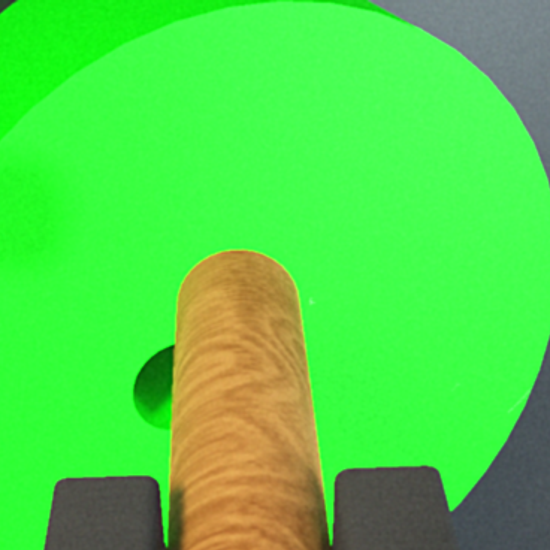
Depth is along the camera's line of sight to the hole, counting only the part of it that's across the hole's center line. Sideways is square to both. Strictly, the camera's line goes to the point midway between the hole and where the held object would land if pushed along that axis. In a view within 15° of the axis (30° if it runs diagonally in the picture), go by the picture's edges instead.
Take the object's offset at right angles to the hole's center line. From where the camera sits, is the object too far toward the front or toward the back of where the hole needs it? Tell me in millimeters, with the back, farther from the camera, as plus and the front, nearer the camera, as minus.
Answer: -25.7 mm

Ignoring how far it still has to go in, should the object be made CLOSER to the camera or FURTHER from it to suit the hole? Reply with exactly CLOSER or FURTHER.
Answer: FURTHER

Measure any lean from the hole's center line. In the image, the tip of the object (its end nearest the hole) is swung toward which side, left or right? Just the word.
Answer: right

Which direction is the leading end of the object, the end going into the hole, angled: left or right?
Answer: right
